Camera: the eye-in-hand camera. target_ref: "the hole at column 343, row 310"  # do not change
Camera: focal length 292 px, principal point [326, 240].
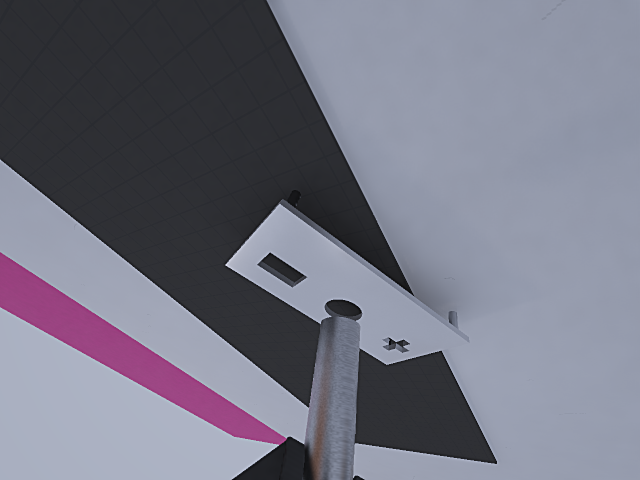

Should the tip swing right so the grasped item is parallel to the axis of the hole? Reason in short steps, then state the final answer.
Tip at [340, 325]
50 mm back along its center line: [327, 460]
If it were straight, that would be at [311, 455]
The difference has a component of 17.5 px right
At about 2.93 px/mm, that's 17.5 / 2.93 = 6.0 mm
Its tail end leans asin(6.0 / 50) = 7° that way, so its tip points left
So: Yes

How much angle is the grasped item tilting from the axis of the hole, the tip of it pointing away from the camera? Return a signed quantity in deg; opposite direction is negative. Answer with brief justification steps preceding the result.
If it were straight, the grasped item would be seen about 61° from end-on
It's seen about 67° from end-on
Its tail end leans 67 - 61 = 6° away from the camera, so its tip points toward the camera
So: -6

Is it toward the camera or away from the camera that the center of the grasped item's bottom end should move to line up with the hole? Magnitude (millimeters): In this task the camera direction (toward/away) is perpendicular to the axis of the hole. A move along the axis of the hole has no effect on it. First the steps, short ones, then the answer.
Tip at [340, 325], hole at [343, 310]
Gap along the axis ≈ 26.6 mm
Pushed straight in, it lands at [350, 280]
Its miss has a component of 31.3 px toward the camera
Scale that way ≈ 1.03 px/mm
Offset = 31.3 / 1.03 = 30.4 mm
So: Away, 30.4 mm

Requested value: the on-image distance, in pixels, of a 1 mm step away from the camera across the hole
0.9
